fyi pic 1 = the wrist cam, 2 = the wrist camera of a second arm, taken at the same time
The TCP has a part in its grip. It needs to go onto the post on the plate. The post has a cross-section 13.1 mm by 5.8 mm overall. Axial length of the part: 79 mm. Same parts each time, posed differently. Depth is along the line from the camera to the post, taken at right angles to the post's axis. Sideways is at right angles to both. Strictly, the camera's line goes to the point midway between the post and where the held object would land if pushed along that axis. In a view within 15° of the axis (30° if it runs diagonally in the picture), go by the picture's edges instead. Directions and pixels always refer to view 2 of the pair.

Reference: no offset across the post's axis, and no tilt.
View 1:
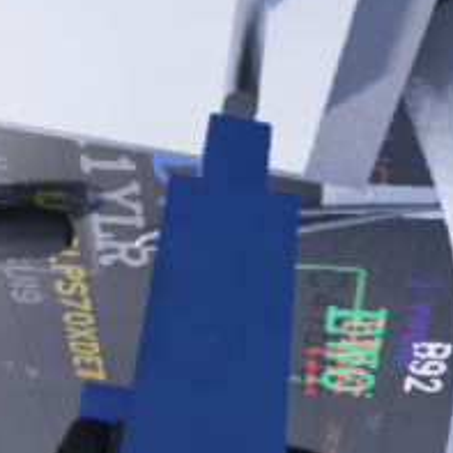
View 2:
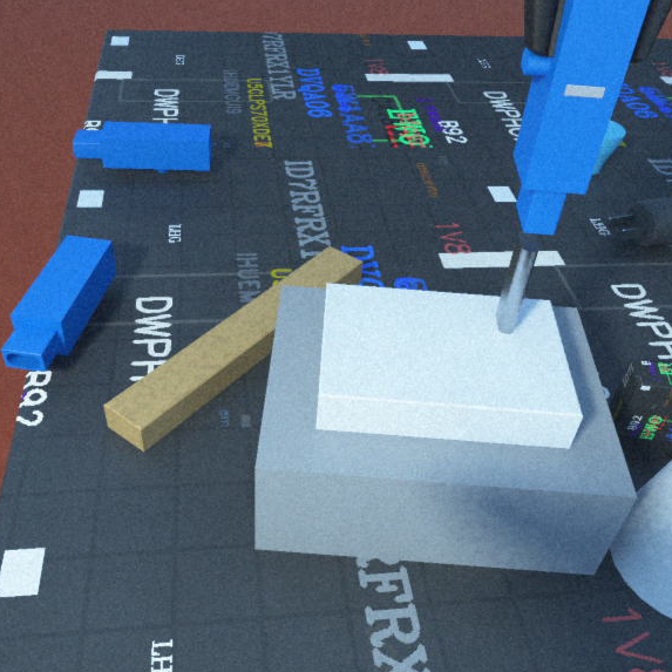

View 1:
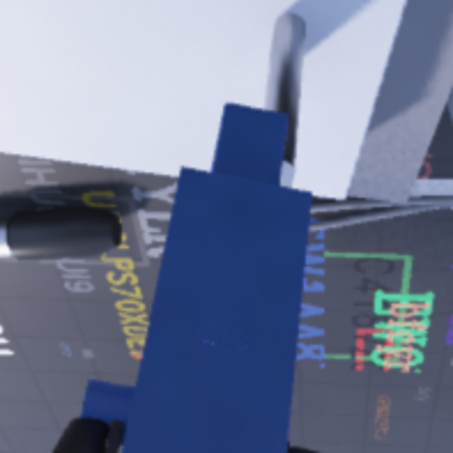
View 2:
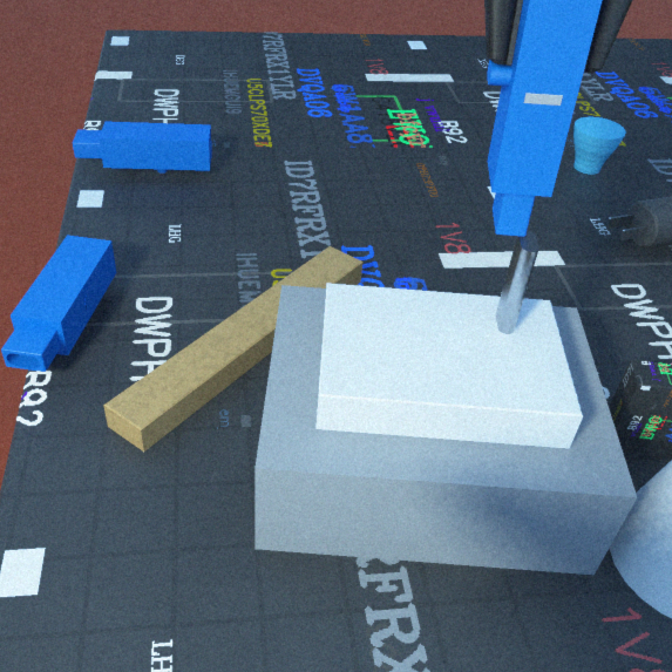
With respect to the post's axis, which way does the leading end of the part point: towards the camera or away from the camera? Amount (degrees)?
towards, 1 deg

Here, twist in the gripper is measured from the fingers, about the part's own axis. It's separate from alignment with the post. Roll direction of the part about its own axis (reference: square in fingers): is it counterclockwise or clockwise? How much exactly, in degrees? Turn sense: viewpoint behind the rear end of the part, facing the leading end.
0 deg

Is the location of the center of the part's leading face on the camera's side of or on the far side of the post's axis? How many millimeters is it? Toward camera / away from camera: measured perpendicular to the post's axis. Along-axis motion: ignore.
far side, 7.9 mm
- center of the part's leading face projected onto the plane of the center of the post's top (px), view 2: [508, 223]

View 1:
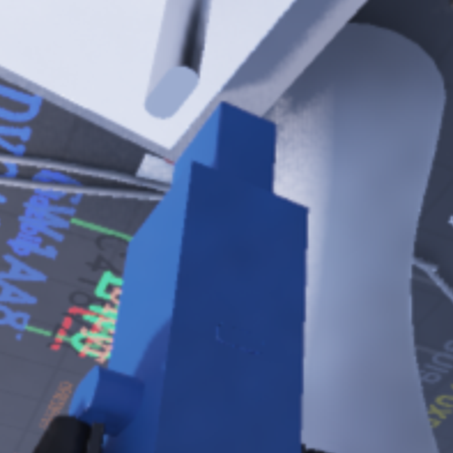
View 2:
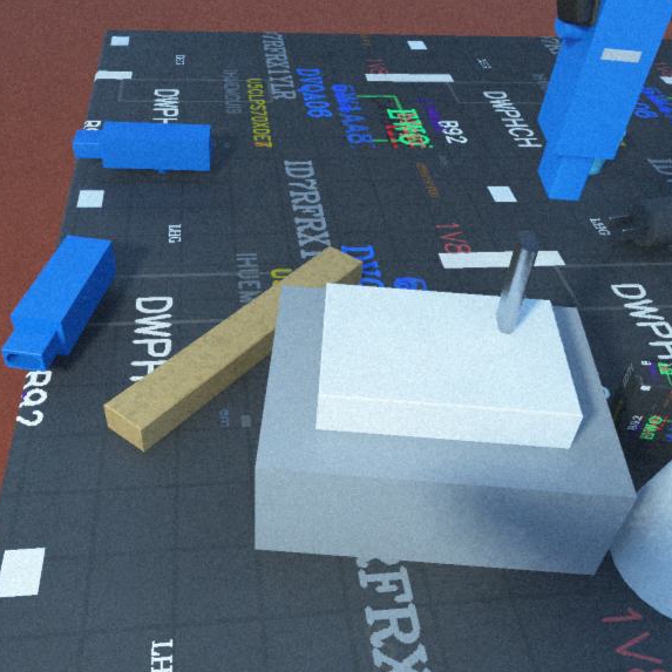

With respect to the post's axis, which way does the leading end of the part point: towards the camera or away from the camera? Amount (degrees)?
away, 1 deg

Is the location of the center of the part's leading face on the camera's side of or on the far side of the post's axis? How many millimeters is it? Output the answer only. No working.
far side, 10.7 mm
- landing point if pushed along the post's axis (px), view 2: [544, 227]
